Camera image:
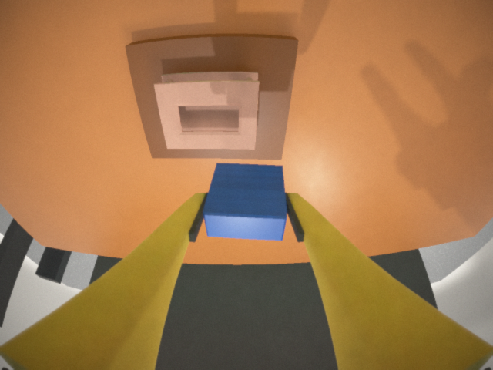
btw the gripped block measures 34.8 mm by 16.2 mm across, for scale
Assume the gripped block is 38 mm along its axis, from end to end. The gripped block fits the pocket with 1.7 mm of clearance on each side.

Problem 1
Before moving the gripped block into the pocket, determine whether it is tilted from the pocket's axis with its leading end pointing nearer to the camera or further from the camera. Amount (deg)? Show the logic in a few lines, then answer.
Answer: If it were straight, the gripped block would be seen about 44° from end-on
It's seen about 37° from end-on
Its tail end leans 44 - 37 = 7° nearer to the camera, so its leading end points further from the camera
Final answer: further, 7 degrees

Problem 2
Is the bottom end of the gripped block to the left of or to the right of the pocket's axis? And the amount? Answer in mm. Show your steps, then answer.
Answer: Leading end at x=249, y=175, pocket at x=208, y=119
Gap along the axis ≈ 36.5 mm
Pushed straight in, it lands at x=249, y=137
Its miss has a component of 42.5 px to the right
Scale that way ≈ 1.54 px/mm
Offset = 42.5 / 1.54 = 27.6 mm
Final answer: right, 27.6 mm

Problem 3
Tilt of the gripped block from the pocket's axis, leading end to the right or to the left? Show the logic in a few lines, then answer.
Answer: Leading end at x=249, y=175
30 mm back along its center line: x=245, y=215
If it were straight, that would be at x=249, y=220
The difference has a component of 5.0 px to the left
At about 2.17 px/mm, that's 5.0 / 2.17 = 2.3 mm
Its tail end leans asin(2.3 / 30) = 4° that way, so its leading end points to the right
Final answer: right

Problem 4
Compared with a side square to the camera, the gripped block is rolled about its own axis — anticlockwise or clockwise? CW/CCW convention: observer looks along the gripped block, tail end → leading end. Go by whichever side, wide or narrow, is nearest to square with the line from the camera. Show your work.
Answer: Across its leading end, its midline runs from x=219, y=174 to x=279, y=176
Square to the camera, that would run from x=219, y=172 to x=279, y=178
So it's rolled about 4° anticlockwise
Final answer: anticlockwise

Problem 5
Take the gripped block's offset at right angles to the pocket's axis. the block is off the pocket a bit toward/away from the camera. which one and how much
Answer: away, 10.0 mm

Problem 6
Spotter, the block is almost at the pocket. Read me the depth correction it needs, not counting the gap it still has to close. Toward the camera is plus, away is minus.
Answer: +10.0 mm

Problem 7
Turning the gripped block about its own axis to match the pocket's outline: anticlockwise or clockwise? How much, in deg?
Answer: clockwise, 2 degrees

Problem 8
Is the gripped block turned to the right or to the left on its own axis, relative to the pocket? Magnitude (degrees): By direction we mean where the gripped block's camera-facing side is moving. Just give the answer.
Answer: left, 2 degrees

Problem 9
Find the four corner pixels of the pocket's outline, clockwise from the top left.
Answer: x=177, y=106, x=238, y=106, x=238, y=132, x=181, y=132

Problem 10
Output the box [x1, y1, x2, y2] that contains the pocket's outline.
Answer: [177, 106, 238, 132]

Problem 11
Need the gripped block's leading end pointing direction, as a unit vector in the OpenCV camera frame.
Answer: [0.07, -0.64, 0.77]
